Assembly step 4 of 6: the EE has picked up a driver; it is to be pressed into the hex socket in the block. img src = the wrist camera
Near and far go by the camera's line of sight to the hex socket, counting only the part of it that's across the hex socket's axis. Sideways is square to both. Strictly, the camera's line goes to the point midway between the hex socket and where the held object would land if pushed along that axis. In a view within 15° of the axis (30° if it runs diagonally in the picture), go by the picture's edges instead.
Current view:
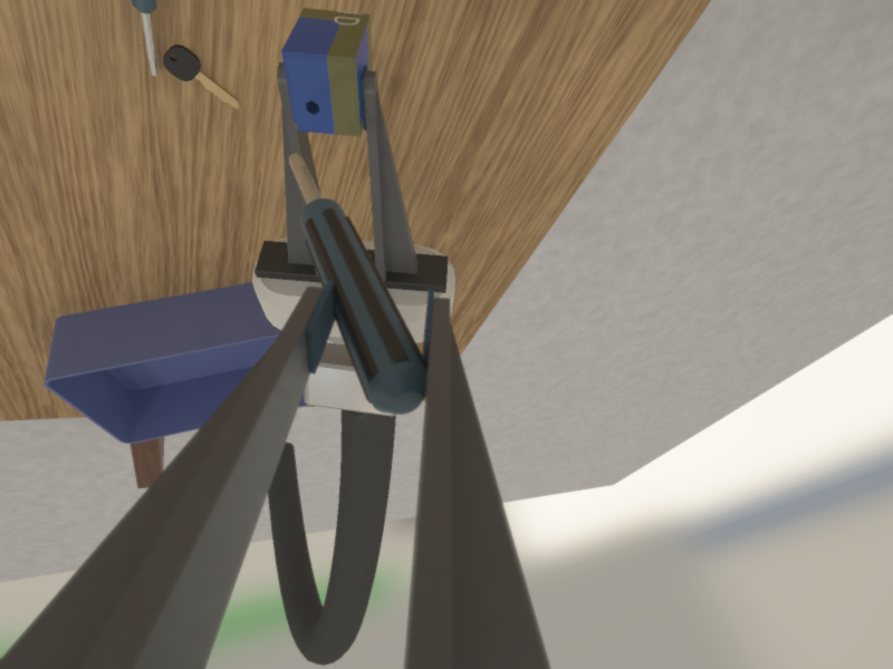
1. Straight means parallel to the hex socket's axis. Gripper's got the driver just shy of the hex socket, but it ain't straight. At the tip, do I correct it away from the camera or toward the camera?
Toward
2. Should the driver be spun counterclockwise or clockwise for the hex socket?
Counterclockwise
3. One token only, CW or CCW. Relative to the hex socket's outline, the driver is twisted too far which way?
CW
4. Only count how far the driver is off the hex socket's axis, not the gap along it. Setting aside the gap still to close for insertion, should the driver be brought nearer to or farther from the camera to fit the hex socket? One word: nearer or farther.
nearer
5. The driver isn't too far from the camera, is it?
Yes, it is.
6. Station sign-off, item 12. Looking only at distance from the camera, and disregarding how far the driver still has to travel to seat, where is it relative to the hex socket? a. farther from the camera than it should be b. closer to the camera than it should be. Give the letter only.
a
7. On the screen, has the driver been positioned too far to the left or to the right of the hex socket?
It has been positioned too far to the right.
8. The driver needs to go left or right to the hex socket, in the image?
Left
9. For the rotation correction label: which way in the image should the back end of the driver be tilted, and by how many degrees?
Left, 17.7°
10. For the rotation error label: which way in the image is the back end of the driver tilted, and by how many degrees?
Right, 17.7°
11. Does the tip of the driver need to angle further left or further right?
Further right
